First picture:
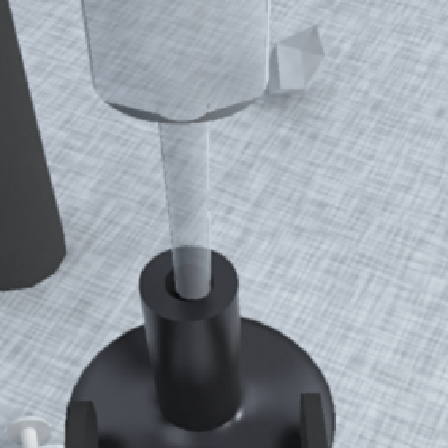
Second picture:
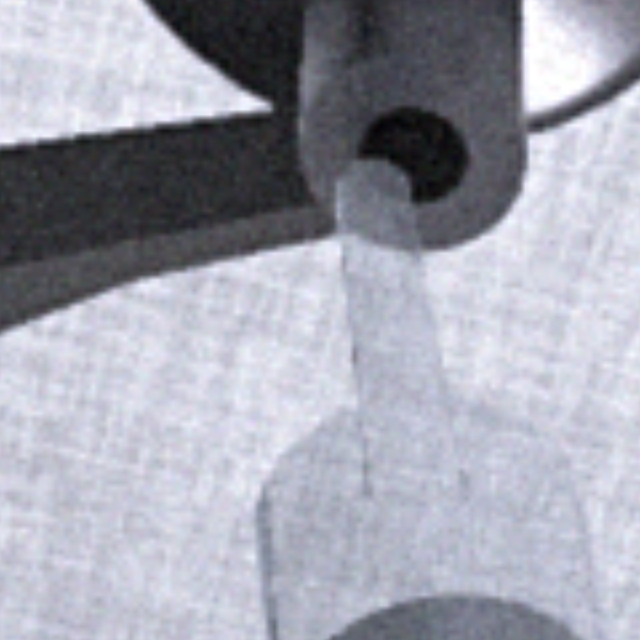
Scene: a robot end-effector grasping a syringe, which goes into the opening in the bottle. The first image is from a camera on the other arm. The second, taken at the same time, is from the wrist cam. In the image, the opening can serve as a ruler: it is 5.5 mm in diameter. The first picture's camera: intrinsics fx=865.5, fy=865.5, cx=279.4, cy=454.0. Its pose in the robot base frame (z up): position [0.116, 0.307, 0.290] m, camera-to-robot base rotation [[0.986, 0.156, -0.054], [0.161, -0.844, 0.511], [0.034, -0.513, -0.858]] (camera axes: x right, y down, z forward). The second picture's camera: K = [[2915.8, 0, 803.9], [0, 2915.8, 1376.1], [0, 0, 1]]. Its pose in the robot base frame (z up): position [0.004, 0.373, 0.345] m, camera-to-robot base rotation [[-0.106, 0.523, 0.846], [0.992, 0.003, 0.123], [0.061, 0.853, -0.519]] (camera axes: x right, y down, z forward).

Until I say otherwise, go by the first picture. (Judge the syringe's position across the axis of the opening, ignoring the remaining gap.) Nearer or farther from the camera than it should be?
nearer

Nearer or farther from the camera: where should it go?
farther

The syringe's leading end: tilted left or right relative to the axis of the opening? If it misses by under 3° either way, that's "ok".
ok

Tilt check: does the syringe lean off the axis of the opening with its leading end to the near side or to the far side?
near side

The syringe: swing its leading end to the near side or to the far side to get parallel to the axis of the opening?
far side

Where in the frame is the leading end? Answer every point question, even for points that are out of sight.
(193, 287)

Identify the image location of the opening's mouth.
(188, 282)

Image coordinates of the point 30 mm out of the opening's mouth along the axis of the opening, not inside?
(165, 35)

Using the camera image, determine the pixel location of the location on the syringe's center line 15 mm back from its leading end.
(186, 169)

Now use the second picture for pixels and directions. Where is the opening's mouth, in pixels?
(413, 156)

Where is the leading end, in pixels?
(372, 192)

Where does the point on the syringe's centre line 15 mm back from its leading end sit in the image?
(402, 392)

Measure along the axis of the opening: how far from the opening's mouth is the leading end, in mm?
1.6 mm

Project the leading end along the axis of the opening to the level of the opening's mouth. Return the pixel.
(372, 172)

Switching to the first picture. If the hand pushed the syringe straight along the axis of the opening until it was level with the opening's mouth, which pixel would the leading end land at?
(194, 297)

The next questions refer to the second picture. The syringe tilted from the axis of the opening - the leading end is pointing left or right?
left

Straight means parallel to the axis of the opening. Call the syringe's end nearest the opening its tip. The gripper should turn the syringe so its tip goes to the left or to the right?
So the tip goes to the right.

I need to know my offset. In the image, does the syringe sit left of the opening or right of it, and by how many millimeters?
Left of it, 2.0 mm

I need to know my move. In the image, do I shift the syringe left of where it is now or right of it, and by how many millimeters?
Right of it, 2.0 mm
